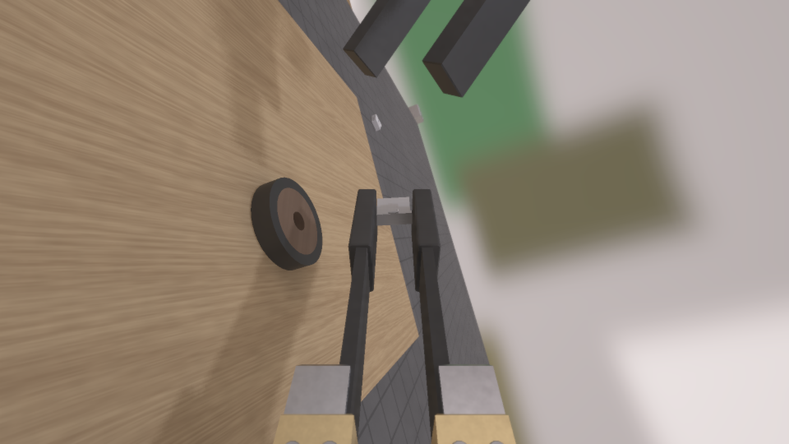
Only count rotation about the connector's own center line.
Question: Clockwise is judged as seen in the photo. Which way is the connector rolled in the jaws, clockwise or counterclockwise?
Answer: Counterclockwise
